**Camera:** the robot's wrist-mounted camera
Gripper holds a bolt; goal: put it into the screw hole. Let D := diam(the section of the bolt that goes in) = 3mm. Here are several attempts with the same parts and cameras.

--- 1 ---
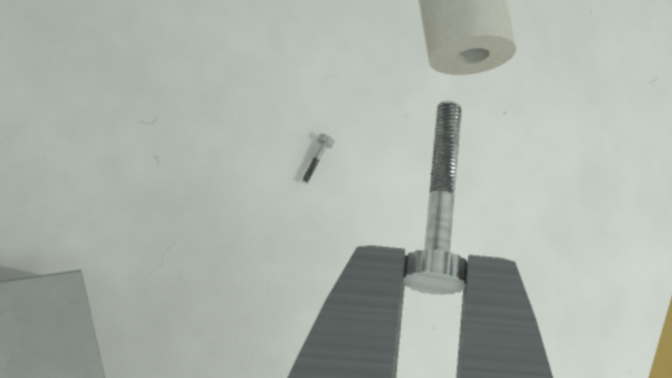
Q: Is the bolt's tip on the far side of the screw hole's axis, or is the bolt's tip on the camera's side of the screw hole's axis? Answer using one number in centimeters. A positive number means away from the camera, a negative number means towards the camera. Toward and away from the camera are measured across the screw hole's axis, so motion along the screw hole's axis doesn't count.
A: 0.89
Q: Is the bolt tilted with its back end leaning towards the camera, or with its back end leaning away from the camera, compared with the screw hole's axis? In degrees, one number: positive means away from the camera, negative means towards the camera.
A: -12
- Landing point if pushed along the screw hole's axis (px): [446, 92]

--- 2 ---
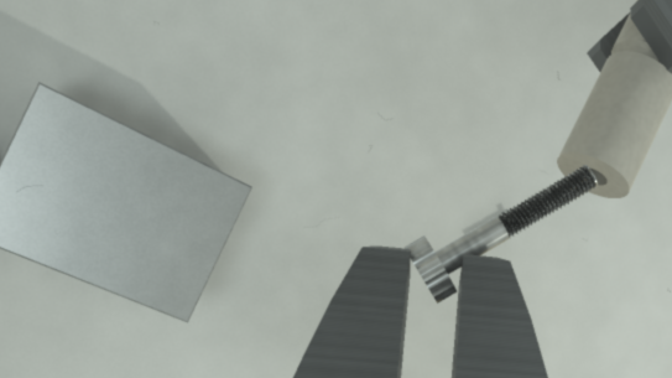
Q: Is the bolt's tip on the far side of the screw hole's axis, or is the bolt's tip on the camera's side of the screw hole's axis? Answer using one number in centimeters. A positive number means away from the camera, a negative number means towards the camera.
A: -0.62
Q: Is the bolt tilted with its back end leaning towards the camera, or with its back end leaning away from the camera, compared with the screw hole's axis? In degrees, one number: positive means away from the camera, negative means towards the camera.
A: 9
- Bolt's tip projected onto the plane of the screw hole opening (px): [601, 154]

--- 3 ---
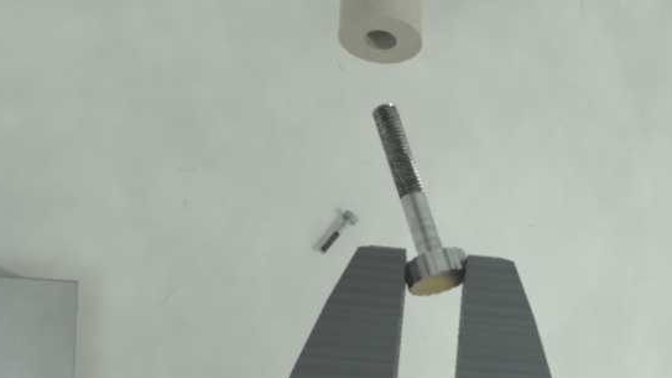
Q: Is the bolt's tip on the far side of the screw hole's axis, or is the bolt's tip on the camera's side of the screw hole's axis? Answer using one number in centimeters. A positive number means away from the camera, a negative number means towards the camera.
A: 0.36
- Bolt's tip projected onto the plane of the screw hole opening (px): [386, 58]

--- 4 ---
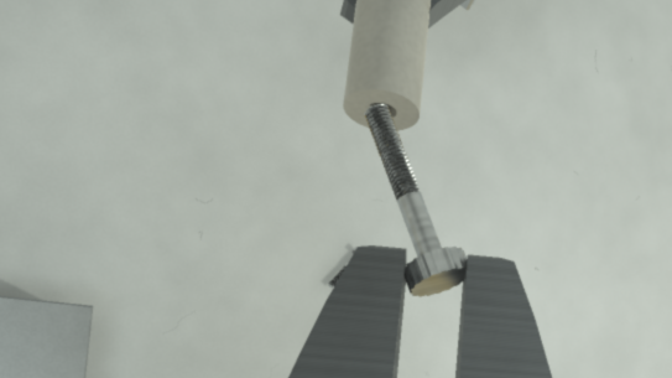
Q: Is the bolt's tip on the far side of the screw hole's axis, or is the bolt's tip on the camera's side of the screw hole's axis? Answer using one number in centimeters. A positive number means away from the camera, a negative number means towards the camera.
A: -0.68
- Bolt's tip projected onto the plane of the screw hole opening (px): [379, 79]

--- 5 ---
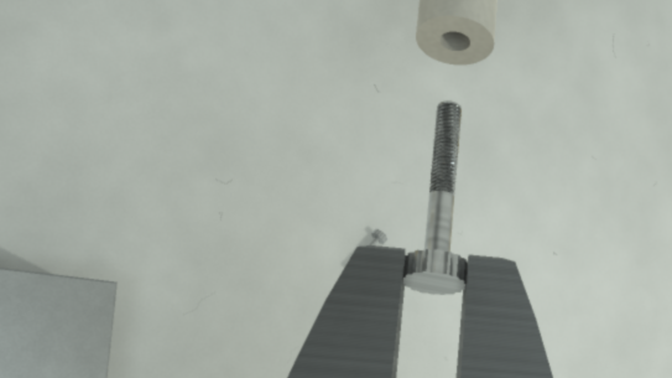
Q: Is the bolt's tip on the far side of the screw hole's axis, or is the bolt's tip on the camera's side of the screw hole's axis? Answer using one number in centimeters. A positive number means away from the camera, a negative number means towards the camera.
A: 0.00
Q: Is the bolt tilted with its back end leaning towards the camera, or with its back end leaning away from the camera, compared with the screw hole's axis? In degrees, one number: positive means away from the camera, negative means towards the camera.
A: 0
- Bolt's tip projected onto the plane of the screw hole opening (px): [455, 41]

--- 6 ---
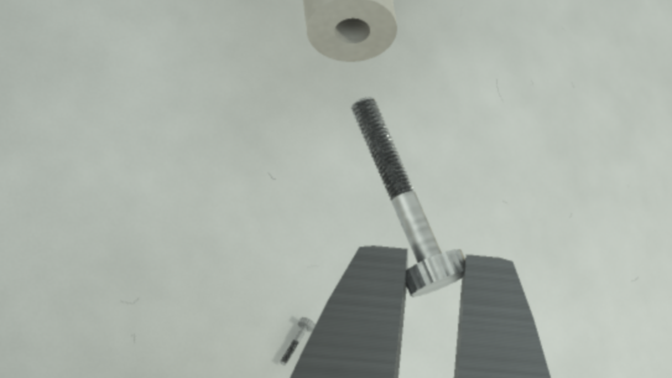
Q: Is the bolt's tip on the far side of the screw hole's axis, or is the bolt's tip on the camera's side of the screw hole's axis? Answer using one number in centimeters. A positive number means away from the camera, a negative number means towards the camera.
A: 0.69
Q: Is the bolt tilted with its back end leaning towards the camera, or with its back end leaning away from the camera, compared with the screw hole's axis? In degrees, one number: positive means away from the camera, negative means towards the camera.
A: 16
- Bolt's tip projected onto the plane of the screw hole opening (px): [358, 74]

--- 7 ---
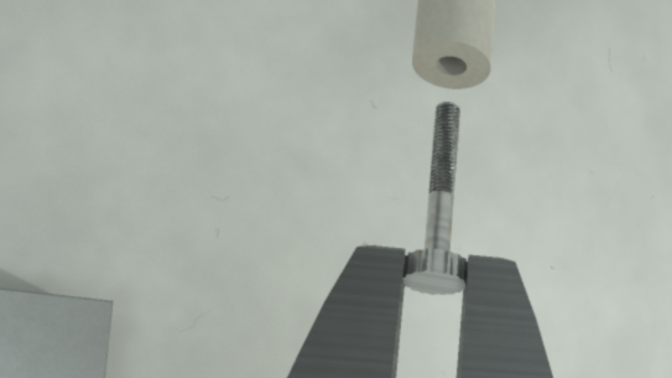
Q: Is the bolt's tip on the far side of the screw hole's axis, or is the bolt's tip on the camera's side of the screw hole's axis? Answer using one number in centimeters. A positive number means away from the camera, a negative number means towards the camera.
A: 0.00
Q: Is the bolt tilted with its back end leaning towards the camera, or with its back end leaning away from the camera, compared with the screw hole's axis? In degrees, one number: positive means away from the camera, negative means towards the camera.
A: 0
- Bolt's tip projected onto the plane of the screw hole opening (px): [451, 65]

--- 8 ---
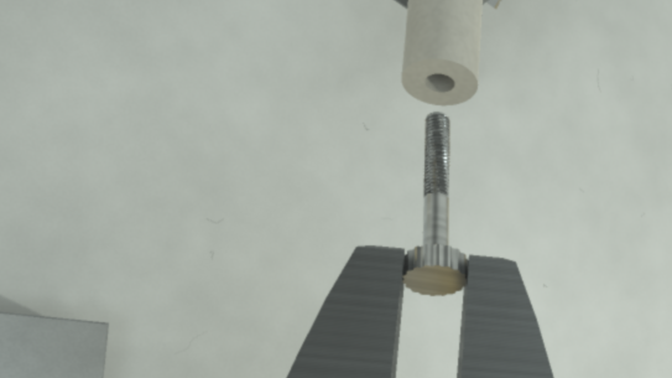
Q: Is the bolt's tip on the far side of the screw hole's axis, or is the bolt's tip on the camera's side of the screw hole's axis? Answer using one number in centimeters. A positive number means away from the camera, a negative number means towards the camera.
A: -0.10
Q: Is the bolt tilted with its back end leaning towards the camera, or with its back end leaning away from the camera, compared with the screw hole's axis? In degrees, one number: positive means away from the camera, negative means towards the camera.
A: -6
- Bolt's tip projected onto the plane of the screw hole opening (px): [440, 78]
